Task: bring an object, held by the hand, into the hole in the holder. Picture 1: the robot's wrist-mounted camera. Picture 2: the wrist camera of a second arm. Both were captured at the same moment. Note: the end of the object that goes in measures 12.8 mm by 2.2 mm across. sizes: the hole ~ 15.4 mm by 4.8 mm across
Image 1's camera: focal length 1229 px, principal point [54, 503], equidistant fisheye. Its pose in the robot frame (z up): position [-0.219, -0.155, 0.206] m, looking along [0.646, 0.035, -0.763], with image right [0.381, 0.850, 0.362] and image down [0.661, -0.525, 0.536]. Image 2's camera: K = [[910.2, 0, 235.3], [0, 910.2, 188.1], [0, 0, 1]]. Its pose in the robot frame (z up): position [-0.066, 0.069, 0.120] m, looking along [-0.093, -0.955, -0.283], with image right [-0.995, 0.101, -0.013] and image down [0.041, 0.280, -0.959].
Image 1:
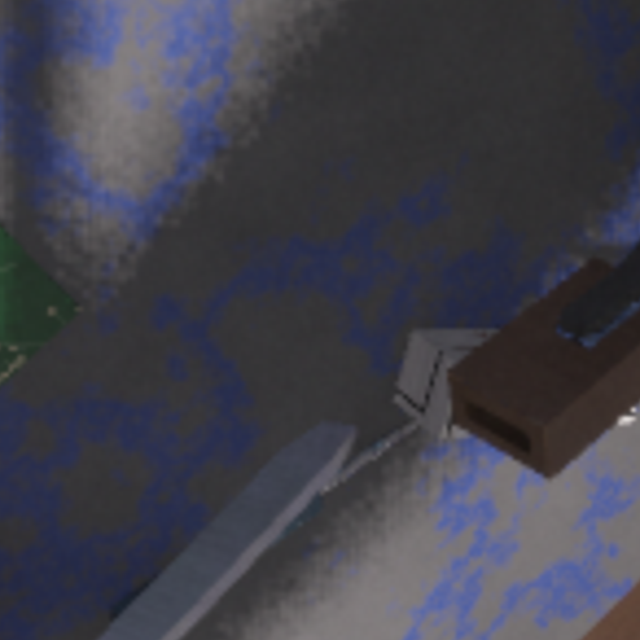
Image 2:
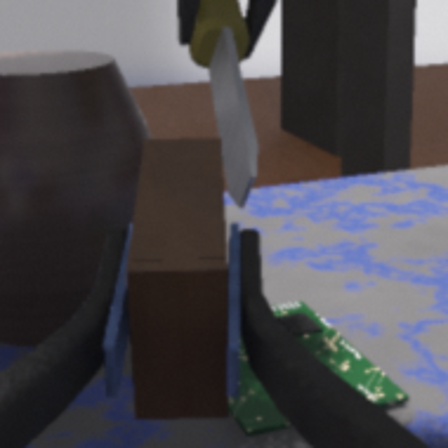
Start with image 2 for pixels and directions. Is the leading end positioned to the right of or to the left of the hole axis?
Right
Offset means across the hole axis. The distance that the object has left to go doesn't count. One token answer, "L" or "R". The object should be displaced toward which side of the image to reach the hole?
L
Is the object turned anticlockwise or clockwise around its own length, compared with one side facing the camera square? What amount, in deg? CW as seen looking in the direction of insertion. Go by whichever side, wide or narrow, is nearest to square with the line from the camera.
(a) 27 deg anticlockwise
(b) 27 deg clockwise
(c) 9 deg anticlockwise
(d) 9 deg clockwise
a
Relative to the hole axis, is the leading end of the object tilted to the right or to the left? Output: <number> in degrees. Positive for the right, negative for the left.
3
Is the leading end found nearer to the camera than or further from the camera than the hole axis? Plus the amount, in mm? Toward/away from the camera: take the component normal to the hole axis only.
Further, 11.0 mm
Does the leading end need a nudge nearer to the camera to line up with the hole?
Yes
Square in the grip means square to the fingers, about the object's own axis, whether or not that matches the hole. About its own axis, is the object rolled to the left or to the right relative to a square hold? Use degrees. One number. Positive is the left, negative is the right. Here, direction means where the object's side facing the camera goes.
0
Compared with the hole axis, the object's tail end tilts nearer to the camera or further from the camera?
Nearer
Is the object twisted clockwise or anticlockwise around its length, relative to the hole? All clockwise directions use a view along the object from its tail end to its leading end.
Anticlockwise
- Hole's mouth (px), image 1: [496, 426]
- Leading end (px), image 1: [340, 426]
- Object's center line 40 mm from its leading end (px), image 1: [176, 599]
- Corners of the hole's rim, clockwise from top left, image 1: [463, 397], [528, 434], [530, 455], [466, 418]
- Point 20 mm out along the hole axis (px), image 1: [414, 491]
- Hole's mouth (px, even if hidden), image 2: [184, 200]
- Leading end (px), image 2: [247, 192]
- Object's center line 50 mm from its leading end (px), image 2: [224, 75]
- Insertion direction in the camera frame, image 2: [0.04, 0.43, -0.90]
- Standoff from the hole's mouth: 24.4 mm
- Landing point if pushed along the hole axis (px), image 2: [253, 253]
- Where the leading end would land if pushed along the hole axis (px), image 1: [444, 348]
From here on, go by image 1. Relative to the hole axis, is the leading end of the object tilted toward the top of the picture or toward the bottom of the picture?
Up
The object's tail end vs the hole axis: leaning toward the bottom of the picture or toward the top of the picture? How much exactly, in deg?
Down, 9 deg
